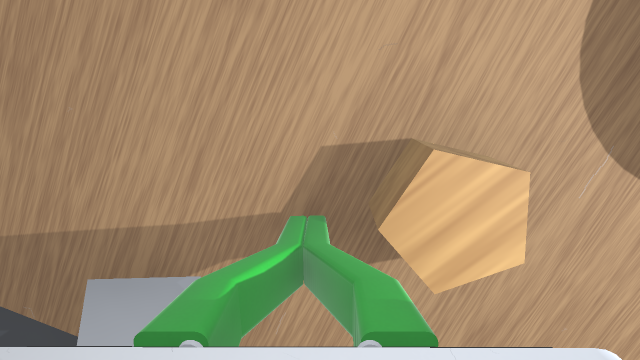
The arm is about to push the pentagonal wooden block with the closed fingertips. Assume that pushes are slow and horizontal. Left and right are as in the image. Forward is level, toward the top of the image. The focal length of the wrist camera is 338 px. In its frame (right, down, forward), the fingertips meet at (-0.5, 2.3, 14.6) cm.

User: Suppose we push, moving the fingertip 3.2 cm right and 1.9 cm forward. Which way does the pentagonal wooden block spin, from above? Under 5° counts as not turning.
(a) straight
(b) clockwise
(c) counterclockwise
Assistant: b

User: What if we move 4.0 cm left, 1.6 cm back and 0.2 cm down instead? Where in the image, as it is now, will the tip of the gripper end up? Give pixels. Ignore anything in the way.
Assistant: (220, 265)

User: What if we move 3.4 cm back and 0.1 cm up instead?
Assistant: (308, 305)
